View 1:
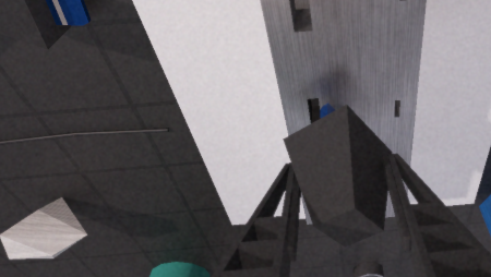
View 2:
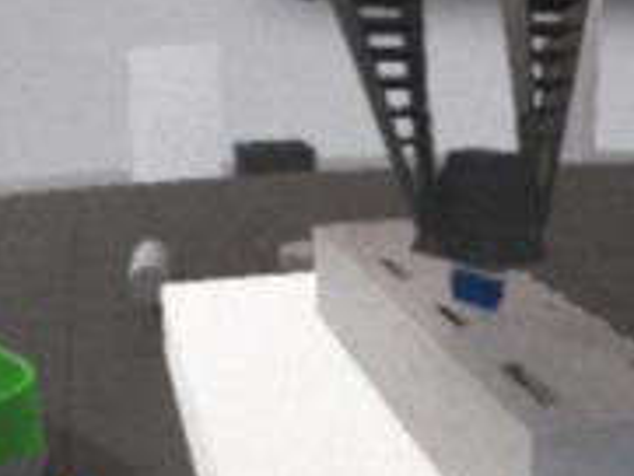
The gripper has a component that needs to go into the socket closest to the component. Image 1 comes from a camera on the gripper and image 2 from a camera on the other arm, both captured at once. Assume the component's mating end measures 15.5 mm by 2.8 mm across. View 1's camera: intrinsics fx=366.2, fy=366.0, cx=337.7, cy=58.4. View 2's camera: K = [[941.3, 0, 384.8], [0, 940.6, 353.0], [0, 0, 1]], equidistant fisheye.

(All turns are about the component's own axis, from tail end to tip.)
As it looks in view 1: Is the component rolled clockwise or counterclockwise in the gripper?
counterclockwise
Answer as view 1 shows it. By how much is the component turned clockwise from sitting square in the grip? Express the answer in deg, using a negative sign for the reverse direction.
-30
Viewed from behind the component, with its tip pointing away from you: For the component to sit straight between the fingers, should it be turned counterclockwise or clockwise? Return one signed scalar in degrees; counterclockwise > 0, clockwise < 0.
-30
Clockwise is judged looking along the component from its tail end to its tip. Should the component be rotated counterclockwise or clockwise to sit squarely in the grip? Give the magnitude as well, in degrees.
clockwise, 30 deg
